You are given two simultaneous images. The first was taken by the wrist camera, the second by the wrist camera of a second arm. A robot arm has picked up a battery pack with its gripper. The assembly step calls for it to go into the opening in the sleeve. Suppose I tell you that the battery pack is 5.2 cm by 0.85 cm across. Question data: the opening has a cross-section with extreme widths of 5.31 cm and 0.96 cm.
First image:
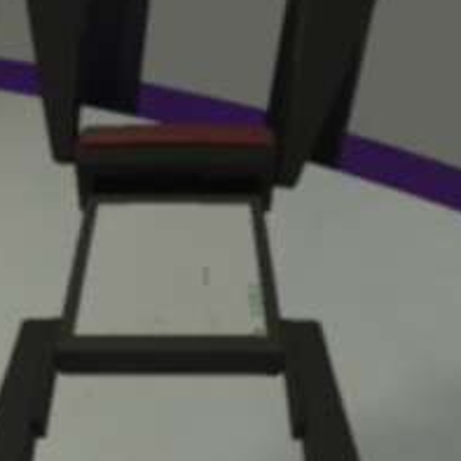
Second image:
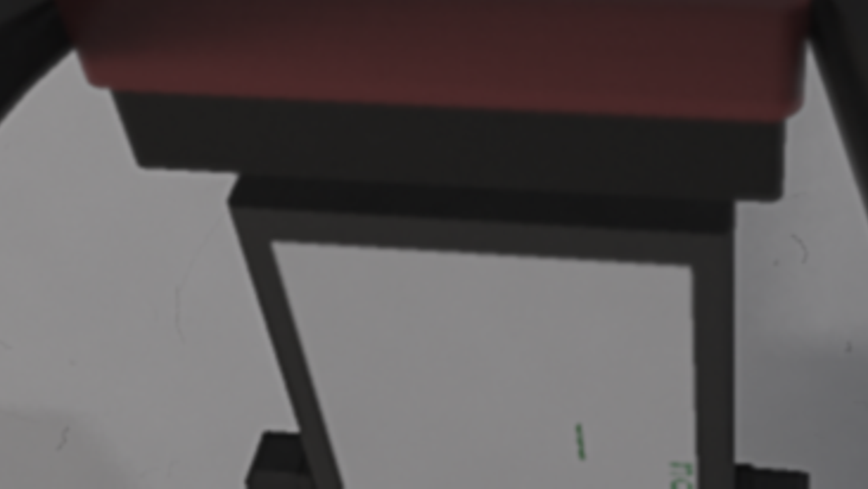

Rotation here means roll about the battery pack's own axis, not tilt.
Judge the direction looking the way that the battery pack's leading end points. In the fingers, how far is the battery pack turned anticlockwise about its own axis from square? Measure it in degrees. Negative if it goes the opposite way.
0

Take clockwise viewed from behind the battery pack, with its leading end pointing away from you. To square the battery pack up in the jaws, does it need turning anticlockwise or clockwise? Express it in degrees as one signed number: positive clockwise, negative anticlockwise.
0
